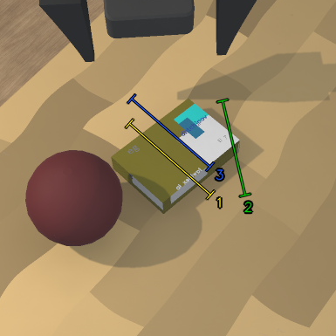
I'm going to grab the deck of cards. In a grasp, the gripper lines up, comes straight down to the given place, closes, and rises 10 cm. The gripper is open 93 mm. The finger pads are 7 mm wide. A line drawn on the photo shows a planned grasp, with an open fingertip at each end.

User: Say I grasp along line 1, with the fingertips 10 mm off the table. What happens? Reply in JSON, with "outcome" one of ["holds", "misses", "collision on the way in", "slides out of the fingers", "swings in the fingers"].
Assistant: {"outcome": "holds"}
